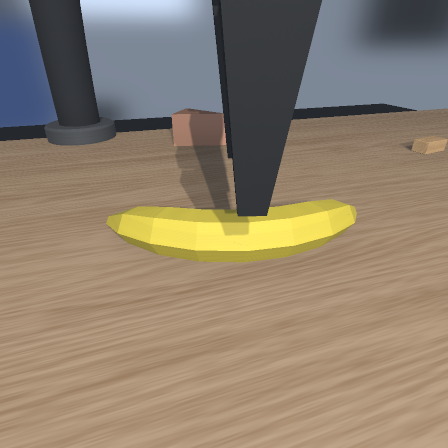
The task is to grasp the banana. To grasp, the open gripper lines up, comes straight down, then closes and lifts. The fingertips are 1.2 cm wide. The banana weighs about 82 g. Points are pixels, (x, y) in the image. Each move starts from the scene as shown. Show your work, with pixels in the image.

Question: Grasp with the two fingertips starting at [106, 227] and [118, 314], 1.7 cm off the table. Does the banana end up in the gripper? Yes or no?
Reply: Way in: clear.
Between the pads: nothing. They close 0.5 cm to the side of it.
Answer: No

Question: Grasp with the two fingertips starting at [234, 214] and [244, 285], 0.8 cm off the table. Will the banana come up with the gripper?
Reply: Way in: clear.
The fingers overlap it by 1.9 cm from their tips.
Width at the pads: 3.0 cm
Once gripped, the pads press on it head-on.
Weight: about 82 g
Center of mass: [240, 229], 1.0 cm horizontally from the middle of where it's gripped
The pads can hold that.
Answer: Yes.
